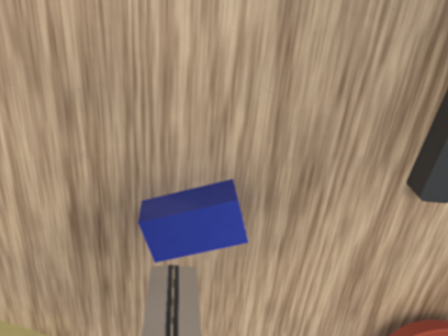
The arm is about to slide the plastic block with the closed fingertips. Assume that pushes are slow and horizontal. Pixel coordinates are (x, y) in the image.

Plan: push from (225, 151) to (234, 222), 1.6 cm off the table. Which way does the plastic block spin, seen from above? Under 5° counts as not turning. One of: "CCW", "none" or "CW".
CW
